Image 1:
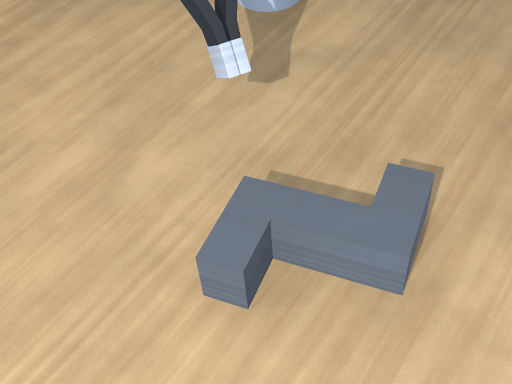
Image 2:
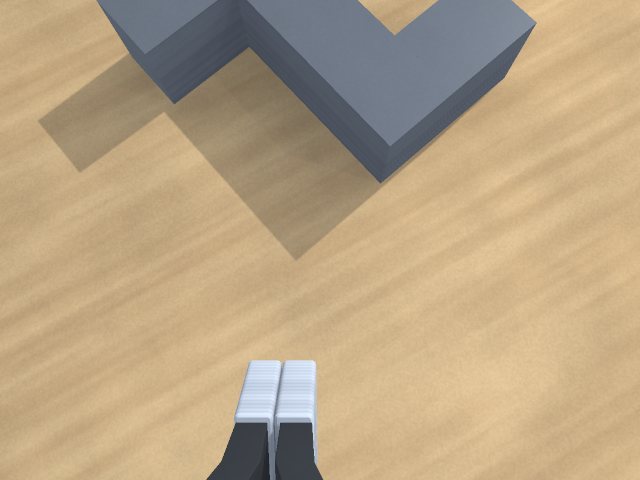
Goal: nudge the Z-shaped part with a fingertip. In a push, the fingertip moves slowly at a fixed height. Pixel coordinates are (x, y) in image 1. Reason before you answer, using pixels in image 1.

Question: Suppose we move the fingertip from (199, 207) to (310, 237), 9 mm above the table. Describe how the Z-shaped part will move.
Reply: Center of mass: (320, 233)
The line of the push goes through the center of mass.
That leaves almost no lever to turn it.
Answer: It slides along with almost no turn.
